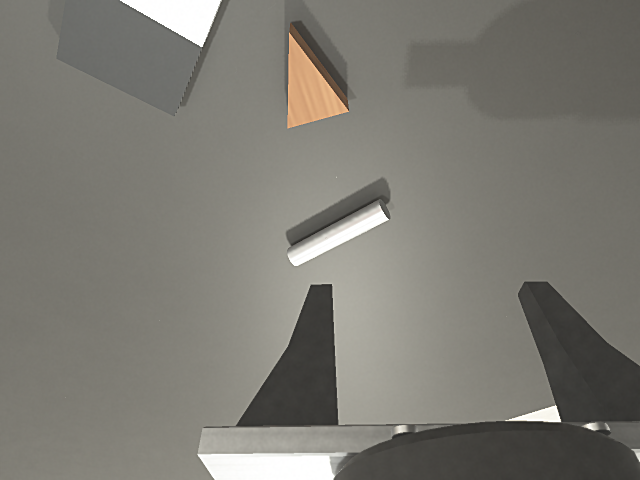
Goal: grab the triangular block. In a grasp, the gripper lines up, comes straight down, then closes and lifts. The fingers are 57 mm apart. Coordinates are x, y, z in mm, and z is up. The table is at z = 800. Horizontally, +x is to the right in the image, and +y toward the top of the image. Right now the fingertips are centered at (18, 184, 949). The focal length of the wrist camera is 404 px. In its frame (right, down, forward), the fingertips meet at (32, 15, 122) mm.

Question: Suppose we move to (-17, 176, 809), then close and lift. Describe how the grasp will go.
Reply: It's held firmly, and lifts cleanly.

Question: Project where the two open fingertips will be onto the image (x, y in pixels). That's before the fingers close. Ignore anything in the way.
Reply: (261, 99) and (363, 98)

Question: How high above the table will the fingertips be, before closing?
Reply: 9 mm

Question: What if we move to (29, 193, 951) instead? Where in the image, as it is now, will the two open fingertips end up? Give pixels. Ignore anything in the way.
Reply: (370, 273) and (573, 270)
